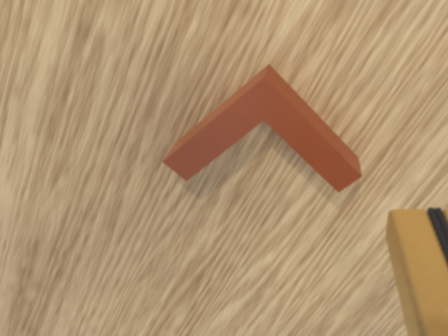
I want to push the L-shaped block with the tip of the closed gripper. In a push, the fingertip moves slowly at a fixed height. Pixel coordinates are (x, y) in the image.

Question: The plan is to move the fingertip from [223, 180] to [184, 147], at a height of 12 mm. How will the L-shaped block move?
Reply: It slides, and turns clockwise by about 20° (seen from above).
